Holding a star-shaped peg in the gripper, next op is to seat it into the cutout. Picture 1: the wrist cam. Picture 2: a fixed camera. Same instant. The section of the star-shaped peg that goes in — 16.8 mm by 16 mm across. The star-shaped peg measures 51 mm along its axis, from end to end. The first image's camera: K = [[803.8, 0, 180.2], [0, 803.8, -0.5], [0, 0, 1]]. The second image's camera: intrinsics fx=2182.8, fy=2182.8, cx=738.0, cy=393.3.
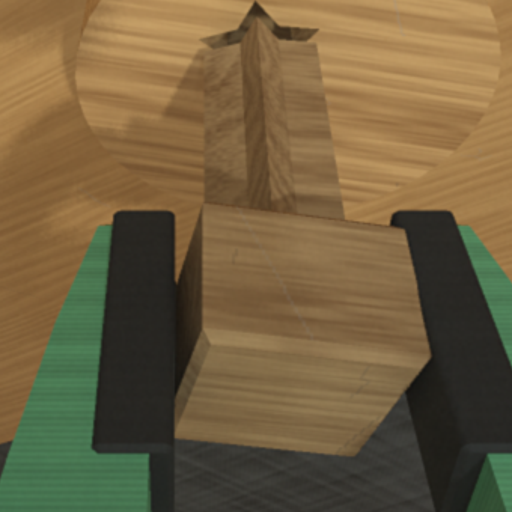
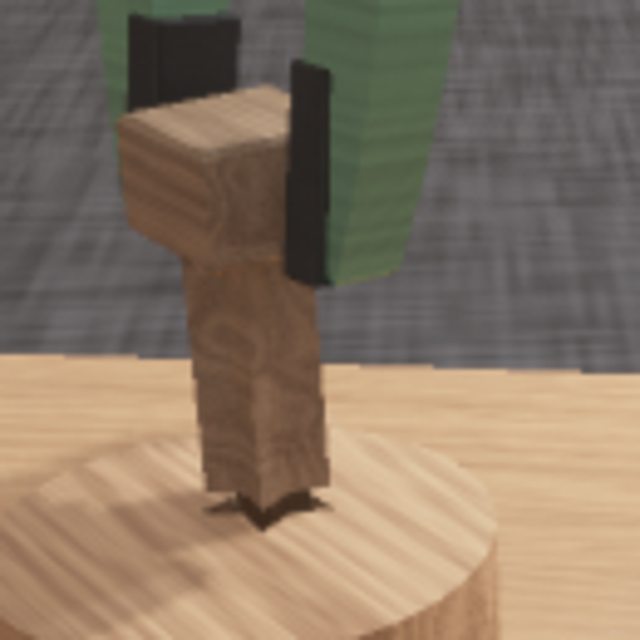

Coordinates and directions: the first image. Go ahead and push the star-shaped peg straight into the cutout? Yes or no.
Yes. It's lined up and straight, so guide it straight in.
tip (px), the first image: (261, 60)
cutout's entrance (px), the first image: (260, 48)
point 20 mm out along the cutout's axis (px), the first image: (267, 148)
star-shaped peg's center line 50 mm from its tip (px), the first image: (287, 391)
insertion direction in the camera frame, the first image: [0.02, -0.63, 0.78]
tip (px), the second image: (270, 480)
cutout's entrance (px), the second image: (270, 500)
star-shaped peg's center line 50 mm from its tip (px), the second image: (238, 127)
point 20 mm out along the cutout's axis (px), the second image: (257, 366)
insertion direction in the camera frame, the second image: [0.00, 0.91, 0.41]
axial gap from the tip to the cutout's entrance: 3 mm
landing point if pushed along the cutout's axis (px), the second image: (272, 499)
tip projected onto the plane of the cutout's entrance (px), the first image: (260, 47)
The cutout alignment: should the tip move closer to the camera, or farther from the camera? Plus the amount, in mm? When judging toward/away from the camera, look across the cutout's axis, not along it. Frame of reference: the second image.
0 mm
